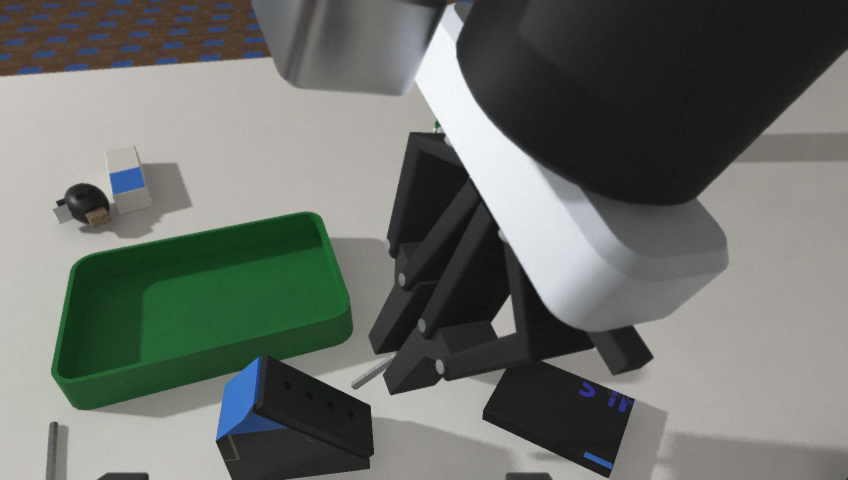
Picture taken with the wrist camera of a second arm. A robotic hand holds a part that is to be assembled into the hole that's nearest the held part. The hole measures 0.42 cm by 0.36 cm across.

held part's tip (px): [353, 386]
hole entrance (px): [330, 405]
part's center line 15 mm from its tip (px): [379, 368]
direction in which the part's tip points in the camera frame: [-0.73, 0.57, 0.38]
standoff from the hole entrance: 15.4 mm
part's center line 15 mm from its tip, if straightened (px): [378, 367]
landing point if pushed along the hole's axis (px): [328, 404]
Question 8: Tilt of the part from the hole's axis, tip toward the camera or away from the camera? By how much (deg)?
1° away
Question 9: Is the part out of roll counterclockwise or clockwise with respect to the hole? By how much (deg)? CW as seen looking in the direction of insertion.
Hard to tell from this view: probably between 19° clockwise and 22° counterclockwise. A closer look or another angle would help.
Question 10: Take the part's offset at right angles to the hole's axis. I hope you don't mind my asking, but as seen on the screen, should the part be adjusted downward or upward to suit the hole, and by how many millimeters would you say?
Downward, 0.8 mm
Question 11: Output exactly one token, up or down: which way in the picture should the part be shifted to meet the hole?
down
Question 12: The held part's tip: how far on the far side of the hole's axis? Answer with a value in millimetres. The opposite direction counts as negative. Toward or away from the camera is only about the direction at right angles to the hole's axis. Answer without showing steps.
-0.7
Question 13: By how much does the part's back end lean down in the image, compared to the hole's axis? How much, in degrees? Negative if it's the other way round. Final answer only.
1
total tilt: 2°
